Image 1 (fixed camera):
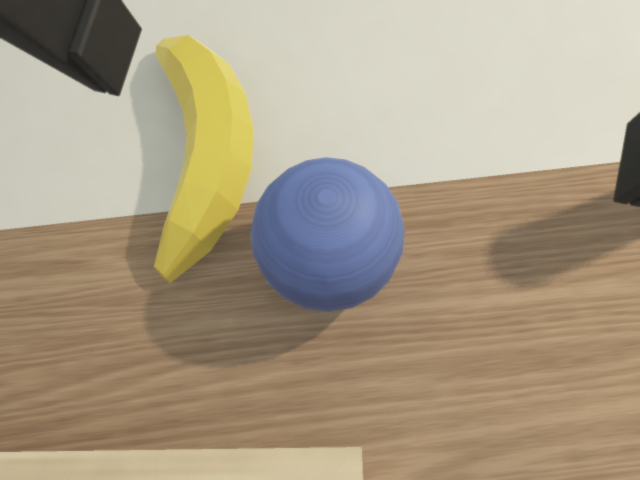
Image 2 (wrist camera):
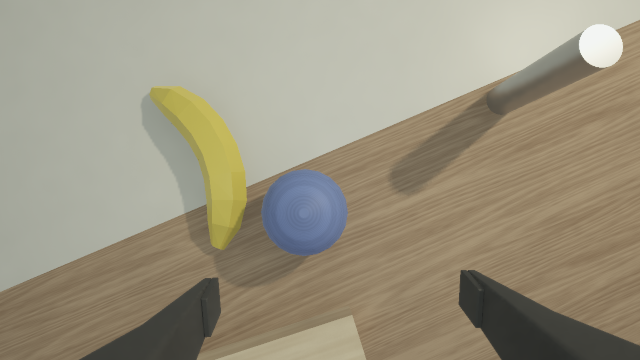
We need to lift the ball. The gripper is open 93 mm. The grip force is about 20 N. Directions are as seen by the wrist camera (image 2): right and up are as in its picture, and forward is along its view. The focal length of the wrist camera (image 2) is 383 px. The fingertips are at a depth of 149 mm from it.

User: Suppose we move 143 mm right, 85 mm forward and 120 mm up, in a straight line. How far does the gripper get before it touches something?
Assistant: All the way

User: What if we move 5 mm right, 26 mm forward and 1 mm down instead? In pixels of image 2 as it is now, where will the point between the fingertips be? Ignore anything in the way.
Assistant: [348, 277]

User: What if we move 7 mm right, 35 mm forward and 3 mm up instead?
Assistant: [351, 263]
